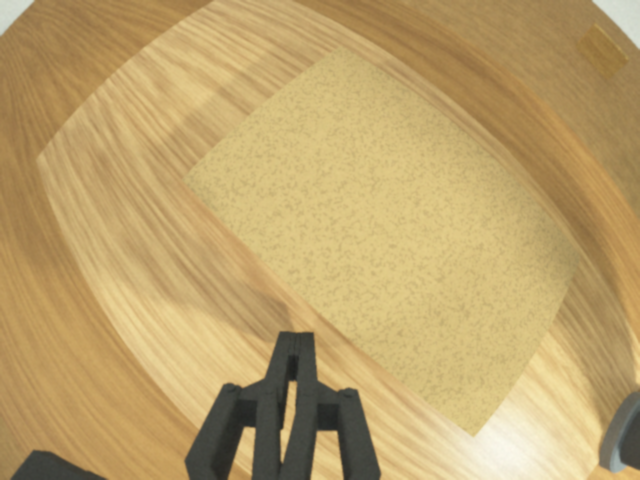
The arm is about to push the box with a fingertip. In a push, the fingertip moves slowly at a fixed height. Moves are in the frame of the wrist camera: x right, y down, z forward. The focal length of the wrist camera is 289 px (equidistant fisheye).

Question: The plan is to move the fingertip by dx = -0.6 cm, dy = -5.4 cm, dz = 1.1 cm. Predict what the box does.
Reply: It slides, and turns clockwise by about 15° (seen from above).
